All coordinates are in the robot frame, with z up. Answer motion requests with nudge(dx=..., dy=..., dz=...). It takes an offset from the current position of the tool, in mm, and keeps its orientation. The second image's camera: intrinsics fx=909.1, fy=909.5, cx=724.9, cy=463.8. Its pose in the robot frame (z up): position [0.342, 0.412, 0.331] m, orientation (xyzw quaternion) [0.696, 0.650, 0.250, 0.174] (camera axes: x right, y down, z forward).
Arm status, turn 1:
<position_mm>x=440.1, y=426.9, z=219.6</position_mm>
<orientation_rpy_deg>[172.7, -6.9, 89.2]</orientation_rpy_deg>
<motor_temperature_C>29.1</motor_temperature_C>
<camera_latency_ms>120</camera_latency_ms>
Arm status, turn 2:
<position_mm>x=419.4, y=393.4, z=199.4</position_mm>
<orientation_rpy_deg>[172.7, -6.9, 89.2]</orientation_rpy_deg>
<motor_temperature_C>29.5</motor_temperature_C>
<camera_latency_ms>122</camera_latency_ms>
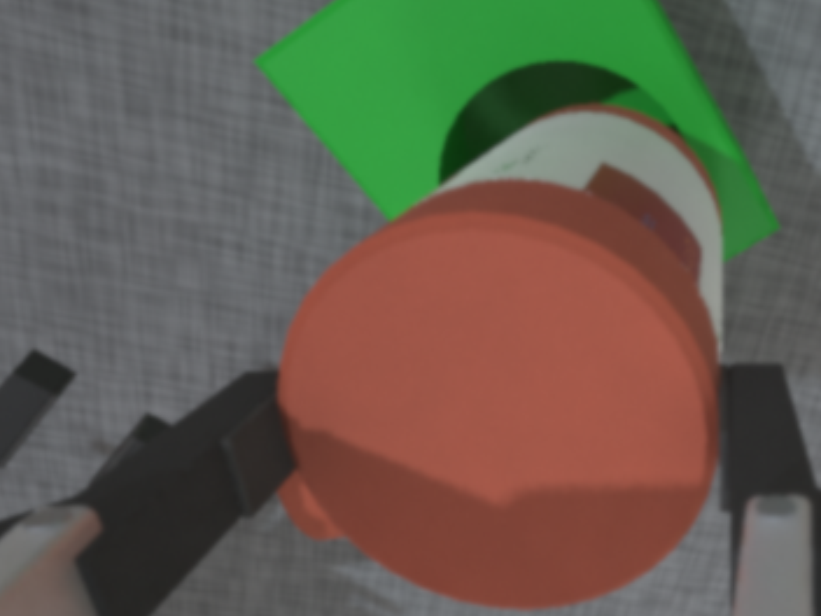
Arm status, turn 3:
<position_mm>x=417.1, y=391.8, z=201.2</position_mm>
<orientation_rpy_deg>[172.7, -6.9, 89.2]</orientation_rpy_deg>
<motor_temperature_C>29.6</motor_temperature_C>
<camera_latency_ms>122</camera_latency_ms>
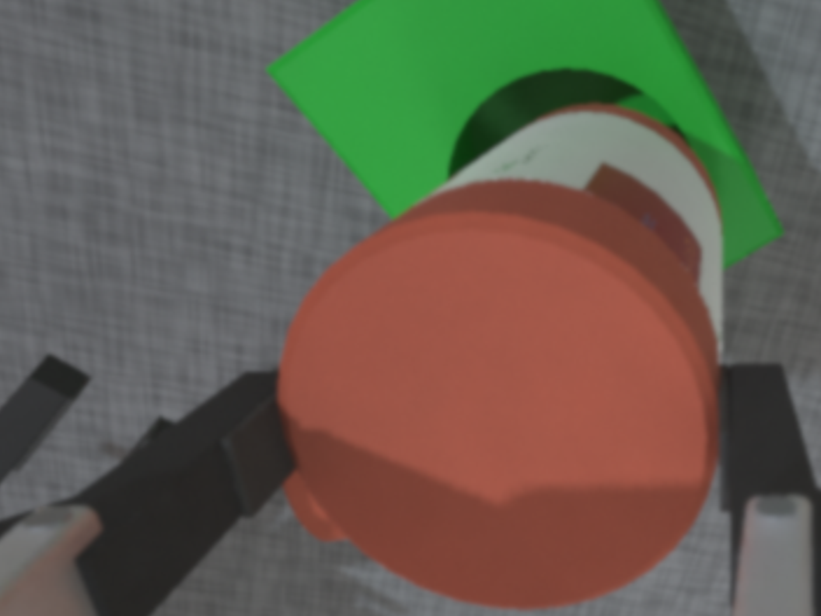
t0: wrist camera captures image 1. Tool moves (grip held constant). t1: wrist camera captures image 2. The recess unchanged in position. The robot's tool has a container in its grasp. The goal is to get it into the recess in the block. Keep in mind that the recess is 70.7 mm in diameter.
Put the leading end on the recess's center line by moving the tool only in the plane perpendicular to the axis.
nudge(dx=-5.7, dy=-6.8, dz=0.0)
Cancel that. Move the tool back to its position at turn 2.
nudge(dx=2.3, dy=1.6, dz=-1.8)
